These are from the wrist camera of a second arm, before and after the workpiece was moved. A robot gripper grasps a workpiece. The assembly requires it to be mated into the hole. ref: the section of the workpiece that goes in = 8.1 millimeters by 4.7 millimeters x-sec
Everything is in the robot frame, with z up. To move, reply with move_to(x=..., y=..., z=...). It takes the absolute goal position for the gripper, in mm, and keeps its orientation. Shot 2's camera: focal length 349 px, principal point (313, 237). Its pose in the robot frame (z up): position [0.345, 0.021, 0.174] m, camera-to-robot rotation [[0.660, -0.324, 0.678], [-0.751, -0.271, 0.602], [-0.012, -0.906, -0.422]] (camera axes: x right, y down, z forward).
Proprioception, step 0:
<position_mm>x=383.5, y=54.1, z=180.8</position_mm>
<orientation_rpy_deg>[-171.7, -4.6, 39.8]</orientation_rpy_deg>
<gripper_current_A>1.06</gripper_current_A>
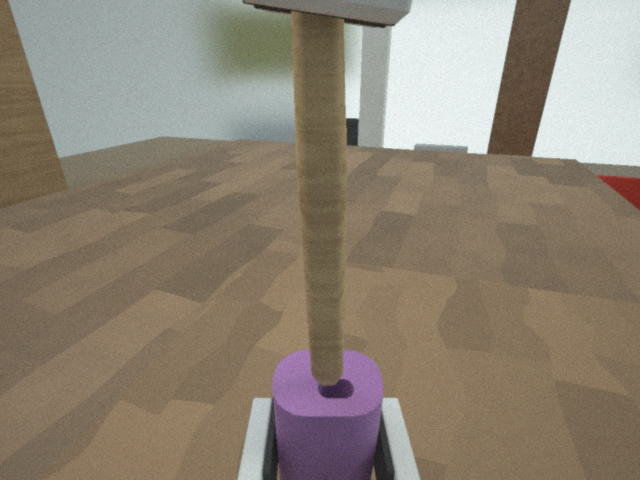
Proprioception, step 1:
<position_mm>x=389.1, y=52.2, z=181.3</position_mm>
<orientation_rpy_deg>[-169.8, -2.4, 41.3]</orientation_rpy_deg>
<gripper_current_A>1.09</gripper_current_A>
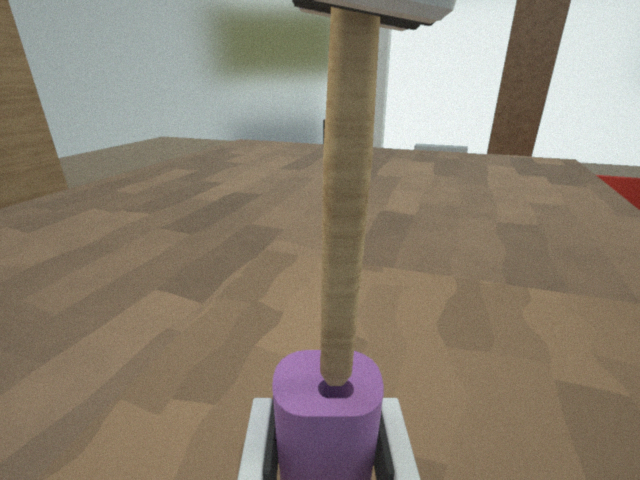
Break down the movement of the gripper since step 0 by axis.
x=5.6, y=-1.9, z=0.5
